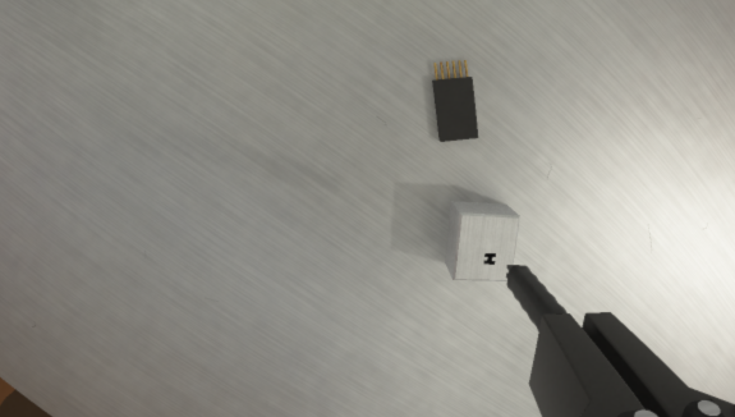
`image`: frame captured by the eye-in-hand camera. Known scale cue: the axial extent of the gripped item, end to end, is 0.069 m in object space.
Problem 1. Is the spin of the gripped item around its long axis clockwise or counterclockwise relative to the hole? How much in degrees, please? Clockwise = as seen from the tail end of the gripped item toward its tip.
Can't tell exactly from this view: somewhere between 13° clockwise and 17° counterclockwise. I'd look again from closer, or from another side.
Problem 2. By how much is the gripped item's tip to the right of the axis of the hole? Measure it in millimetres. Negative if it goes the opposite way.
0.2
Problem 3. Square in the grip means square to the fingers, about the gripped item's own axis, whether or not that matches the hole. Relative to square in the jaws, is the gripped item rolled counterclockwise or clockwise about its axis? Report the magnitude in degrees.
Hard to tell from this view: somewhere between 14° clockwise and 15° counterclockwise. A closer look or another angle would help.
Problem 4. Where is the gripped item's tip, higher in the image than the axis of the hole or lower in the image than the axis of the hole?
Higher
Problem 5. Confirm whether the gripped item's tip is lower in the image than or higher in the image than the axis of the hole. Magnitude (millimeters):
Higher, 6.4 mm
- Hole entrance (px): (489, 258)
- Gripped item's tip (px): (512, 270)
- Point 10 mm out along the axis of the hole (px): (496, 267)
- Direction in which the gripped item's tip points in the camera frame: [0.01, -0.34, 0.94]
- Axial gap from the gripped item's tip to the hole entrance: 29.0 mm
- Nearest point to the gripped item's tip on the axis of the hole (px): (509, 287)
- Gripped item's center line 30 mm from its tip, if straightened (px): (541, 308)
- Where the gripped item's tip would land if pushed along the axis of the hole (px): (491, 243)
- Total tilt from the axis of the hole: 1°
